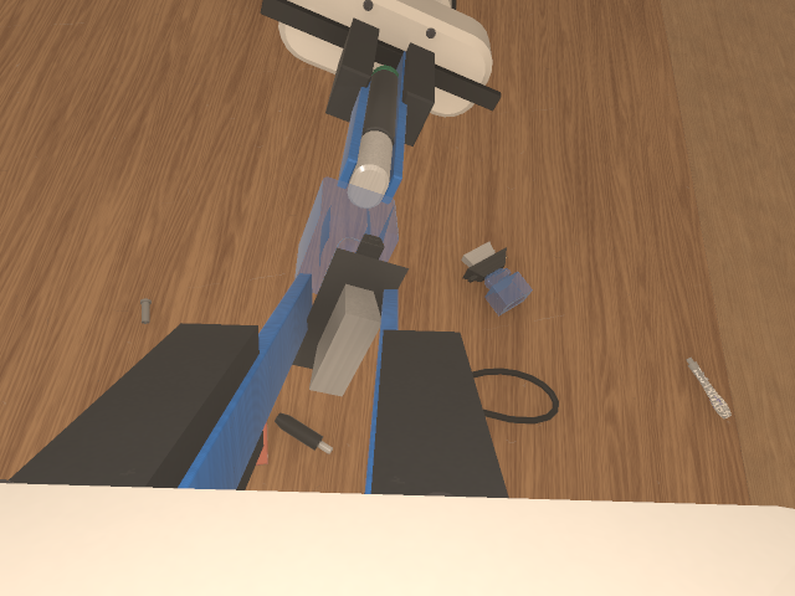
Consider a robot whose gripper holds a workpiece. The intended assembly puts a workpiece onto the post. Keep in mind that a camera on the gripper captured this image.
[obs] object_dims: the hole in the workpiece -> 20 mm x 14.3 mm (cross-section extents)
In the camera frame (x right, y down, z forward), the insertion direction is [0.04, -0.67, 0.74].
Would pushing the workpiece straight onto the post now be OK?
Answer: Not yet. Tilt the workpiece's back end 6 deg to the left, pivoting on its leading end. Shift the workpiece 5.6 mm to the right and 2.9 mm away from the viewer. Then push it straight on.
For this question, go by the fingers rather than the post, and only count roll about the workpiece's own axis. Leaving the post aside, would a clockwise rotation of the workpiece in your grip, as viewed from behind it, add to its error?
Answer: Yes
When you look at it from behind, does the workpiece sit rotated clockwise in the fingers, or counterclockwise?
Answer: clockwise
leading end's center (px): (345, 224)
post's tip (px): (367, 189)
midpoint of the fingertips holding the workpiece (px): (348, 297)
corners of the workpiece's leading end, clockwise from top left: (324, 174), (396, 198), (364, 267), (297, 248)
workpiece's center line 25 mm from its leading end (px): (344, 271)
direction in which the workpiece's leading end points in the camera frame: [-0.06, -0.67, 0.74]
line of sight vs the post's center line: 31 deg
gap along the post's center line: 29.0 mm
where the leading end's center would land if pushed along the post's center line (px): (354, 179)
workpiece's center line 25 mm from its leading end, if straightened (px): (336, 272)
